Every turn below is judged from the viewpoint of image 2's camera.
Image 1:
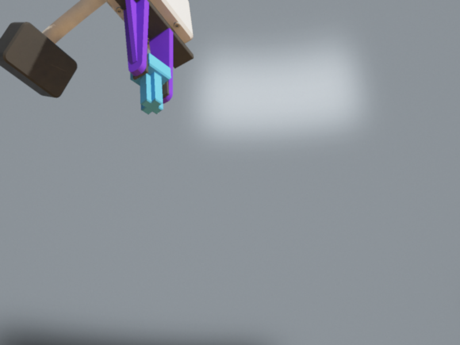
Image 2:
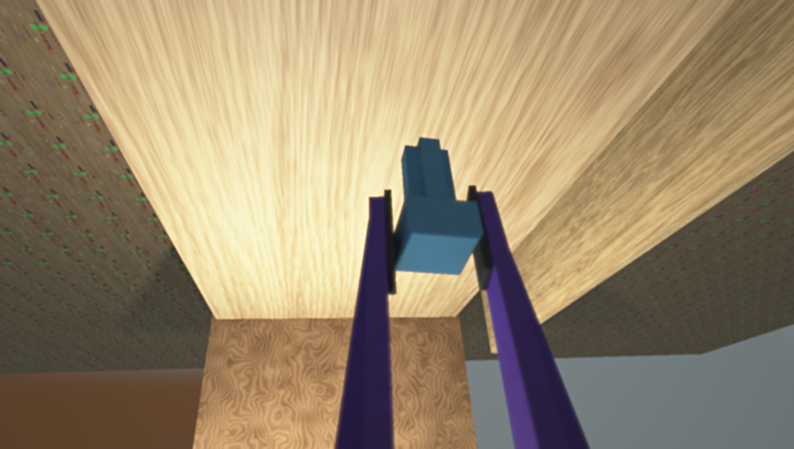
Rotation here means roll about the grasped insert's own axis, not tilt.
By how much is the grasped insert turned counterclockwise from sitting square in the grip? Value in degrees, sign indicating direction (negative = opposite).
-12.0
